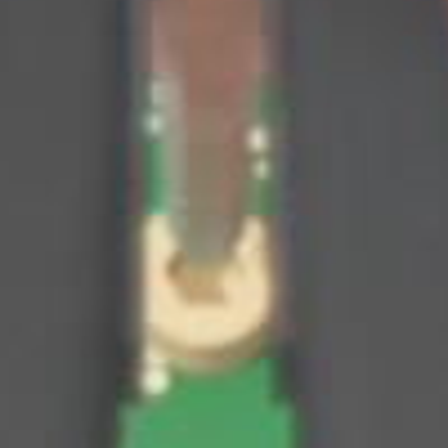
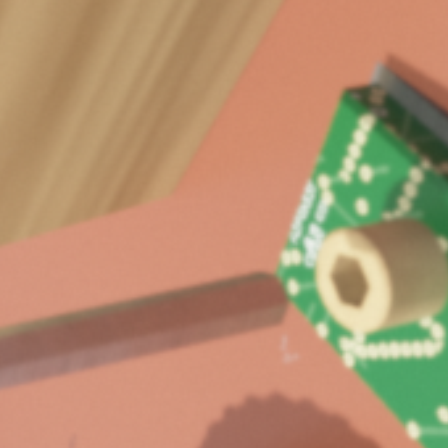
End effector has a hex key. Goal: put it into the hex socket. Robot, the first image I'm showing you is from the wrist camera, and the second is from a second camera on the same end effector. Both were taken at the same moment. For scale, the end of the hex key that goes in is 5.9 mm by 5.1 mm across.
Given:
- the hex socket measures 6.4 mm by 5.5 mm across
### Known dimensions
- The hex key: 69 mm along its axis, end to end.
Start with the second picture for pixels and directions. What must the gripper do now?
It's lined up and straight, so push it straight in.
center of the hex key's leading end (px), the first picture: [207, 231]
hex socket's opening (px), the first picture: [205, 269]
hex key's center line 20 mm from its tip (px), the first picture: [207, 139]
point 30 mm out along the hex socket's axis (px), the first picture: [205, 135]
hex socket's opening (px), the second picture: [349, 281]
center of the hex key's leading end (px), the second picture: [274, 296]
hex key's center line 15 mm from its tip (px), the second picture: [148, 325]
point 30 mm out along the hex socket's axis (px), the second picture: [99, 336]
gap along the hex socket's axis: 9 mm
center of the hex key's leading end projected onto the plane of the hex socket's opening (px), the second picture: [349, 280]
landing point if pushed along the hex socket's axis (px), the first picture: [207, 269]
